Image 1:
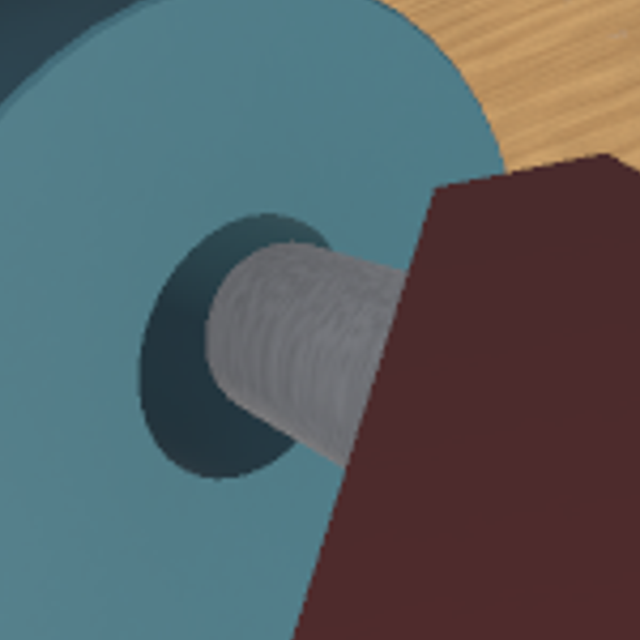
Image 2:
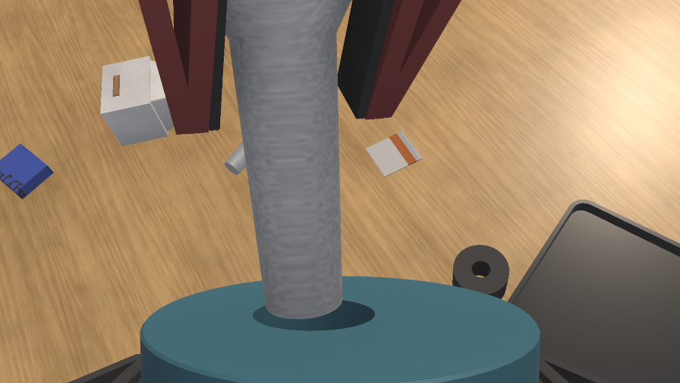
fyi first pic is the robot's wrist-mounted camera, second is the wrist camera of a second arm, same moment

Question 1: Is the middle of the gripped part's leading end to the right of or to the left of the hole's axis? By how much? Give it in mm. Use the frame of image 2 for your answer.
1.4 mm left

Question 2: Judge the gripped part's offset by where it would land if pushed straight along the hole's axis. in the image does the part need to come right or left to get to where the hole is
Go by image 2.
right

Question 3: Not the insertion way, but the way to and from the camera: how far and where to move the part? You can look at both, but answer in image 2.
1.7 mm closer to the camera

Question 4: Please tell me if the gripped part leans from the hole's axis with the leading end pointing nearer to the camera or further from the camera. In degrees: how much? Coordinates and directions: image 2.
11 degrees further

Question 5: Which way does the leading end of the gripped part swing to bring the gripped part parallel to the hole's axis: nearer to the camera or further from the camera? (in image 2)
nearer

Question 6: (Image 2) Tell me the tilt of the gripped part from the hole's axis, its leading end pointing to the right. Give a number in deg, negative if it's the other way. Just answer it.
+4
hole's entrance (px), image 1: (248, 348)
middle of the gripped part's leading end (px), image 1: (283, 329)
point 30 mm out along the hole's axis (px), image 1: (609, 501)
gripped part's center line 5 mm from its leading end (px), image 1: (324, 347)
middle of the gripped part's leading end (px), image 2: (304, 301)
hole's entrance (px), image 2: (314, 313)
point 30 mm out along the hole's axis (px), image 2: (313, 101)
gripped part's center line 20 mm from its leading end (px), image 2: (293, 167)
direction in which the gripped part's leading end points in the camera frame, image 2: [0.06, 0.96, 0.27]
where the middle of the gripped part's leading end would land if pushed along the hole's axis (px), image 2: (304, 310)
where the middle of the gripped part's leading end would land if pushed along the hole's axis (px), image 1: (270, 324)
